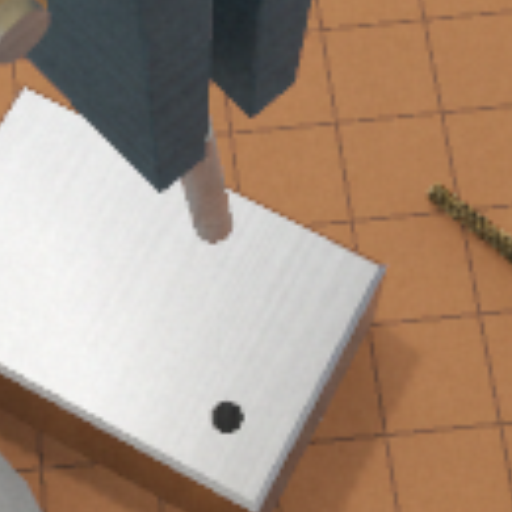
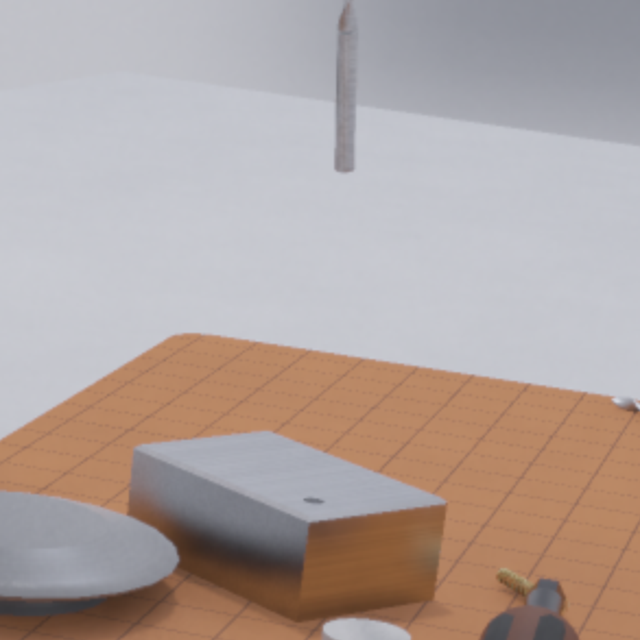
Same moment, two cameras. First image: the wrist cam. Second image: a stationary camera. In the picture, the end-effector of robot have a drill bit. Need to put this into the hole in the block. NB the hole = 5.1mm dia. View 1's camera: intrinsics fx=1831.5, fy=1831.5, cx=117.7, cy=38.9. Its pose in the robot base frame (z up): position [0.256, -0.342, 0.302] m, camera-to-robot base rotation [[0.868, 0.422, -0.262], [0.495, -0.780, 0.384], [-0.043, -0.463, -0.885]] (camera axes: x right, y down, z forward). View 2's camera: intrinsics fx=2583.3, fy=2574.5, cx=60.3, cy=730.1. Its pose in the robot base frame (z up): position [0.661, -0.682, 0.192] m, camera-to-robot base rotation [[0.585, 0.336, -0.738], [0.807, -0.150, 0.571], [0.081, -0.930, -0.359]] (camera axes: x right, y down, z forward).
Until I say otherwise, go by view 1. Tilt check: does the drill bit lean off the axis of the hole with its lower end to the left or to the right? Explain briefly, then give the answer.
Lower end at (213, 225)
20 mm back along its center line: (199, 166)
If it were straight, that would be at (214, 155)
The difference has a component of 15.0 px to the left
At about 9.49 px/mm, that's 15.0 / 9.49 = 1.6 mm
Its top leans asin(1.6 / 20) = 5° that way, so its lower end points to the right
So: right
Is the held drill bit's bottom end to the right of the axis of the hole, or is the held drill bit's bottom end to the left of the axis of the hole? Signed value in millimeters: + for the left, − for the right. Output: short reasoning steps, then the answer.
Lower end at (213, 225), hole at (227, 417)
Gap along the axis ≈ 78.2 mm
Pushed straight in, it lands at (211, 416)
Its miss has a component of 15.2 px to the left
Scale that way ≈ 6.55 px/mm
Offset = 15.2 / 6.55 = 2.3 mm
So: 2.3
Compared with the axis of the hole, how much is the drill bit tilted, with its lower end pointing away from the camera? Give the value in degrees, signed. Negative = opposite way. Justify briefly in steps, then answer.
If it were straight, the drill bit would be seen about 22° from end-on
It's seen about 19° from end-on
Its top leans 22 - 19 = 3° nearer to the camera, so its lower end points further from the camera
So: 3
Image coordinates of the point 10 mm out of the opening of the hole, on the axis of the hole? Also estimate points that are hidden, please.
(227, 398)
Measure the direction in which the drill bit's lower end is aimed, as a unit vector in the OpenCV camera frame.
[0.12, 0.41, 0.91]
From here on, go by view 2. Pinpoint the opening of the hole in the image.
(313, 500)
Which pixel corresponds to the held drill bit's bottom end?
(344, 171)
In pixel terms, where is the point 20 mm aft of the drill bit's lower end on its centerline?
(346, 82)
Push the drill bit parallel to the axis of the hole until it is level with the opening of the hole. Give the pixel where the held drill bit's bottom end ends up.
(304, 498)
